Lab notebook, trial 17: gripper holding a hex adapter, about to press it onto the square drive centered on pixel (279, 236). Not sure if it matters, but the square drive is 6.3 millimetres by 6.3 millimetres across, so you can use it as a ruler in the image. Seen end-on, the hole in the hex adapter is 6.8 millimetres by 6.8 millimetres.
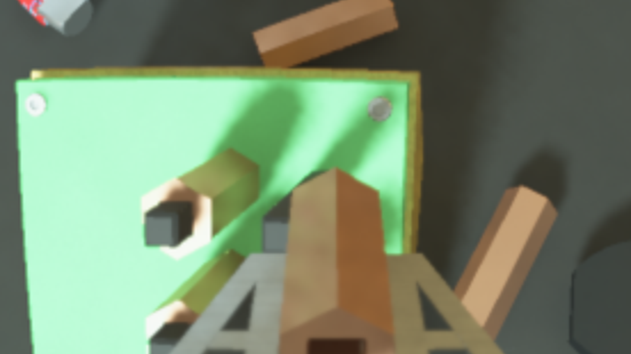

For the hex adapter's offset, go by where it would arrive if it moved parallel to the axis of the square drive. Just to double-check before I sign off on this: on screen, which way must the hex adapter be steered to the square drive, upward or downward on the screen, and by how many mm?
Downward, 6.5 mm

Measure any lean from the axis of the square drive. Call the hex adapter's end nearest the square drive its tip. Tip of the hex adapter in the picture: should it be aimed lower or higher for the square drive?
lower

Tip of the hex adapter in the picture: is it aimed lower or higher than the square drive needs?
higher

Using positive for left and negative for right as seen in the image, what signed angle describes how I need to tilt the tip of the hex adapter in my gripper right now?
-8.0°

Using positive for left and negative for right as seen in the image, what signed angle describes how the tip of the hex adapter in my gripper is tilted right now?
8.0°

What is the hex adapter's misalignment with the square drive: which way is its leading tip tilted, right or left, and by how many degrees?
Left, 8.0 degrees

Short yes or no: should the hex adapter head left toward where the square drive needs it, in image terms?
Yes

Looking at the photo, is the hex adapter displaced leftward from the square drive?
No
